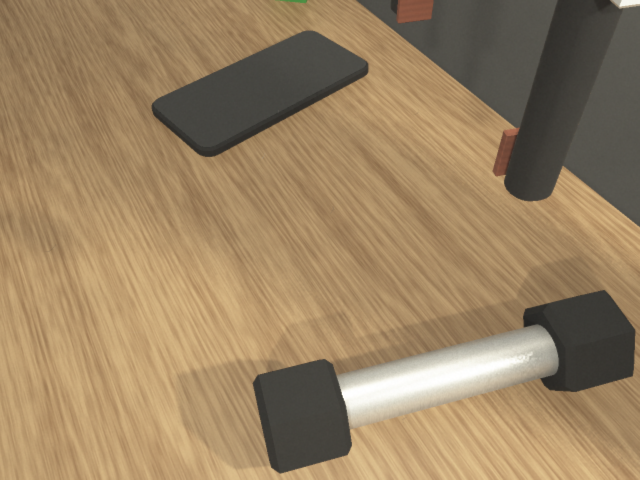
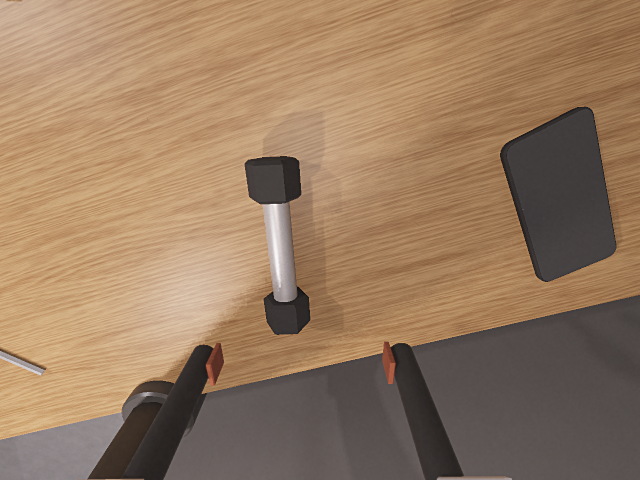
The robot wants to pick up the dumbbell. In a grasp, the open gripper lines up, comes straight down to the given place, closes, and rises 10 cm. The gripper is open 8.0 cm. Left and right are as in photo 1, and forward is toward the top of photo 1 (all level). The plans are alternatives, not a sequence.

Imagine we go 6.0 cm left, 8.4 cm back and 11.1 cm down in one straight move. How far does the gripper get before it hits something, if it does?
All the way

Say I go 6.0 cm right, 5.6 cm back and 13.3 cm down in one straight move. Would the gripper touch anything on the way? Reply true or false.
true

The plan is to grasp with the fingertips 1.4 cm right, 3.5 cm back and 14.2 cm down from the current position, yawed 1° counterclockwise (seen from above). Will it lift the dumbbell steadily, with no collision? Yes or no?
Yes

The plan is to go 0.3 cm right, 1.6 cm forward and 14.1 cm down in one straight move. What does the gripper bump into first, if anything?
The dumbbell

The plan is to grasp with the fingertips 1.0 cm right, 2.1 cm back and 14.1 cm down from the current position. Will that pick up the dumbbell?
Yes

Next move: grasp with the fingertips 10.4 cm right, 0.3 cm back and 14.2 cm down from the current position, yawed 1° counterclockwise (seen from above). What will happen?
The fingers miss it, and close on air.
